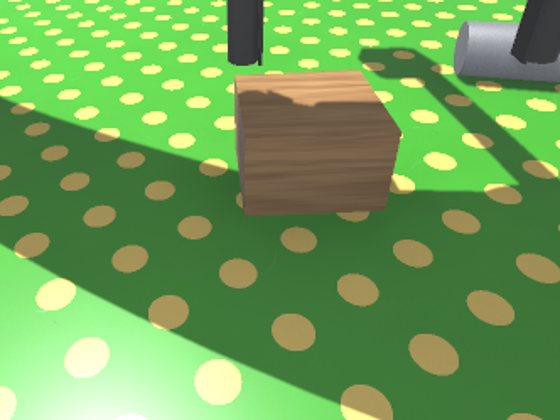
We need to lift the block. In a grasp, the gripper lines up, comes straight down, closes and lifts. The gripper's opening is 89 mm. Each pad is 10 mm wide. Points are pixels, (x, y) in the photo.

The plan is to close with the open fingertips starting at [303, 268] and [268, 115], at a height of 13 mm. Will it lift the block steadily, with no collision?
Yes.
